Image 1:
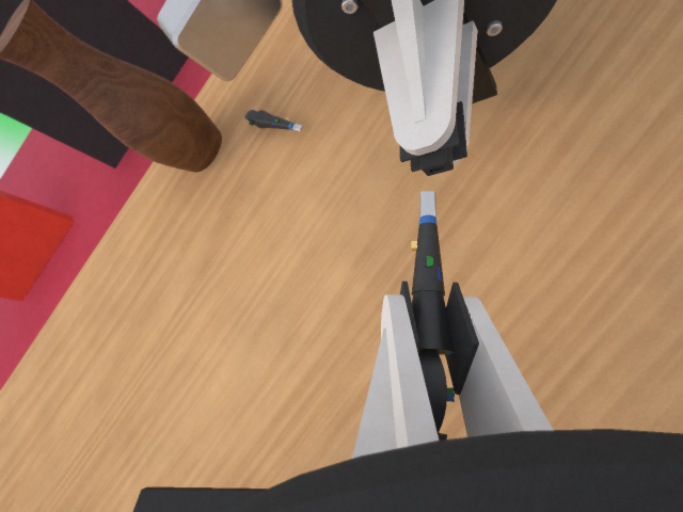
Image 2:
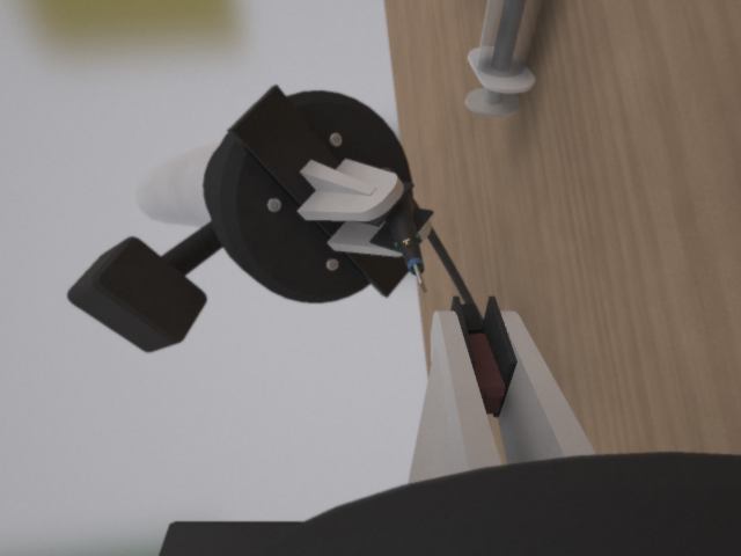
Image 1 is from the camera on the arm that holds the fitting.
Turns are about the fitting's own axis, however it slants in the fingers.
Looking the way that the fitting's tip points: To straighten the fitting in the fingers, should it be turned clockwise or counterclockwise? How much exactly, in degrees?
Clockwise, 11 deg

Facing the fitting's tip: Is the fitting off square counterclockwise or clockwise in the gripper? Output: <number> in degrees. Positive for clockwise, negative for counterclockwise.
11

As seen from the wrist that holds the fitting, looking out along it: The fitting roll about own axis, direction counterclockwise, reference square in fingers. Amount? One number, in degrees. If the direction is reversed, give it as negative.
11

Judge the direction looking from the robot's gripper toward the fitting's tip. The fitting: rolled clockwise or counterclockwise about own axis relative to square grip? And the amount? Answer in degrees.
Counterclockwise, 11 deg
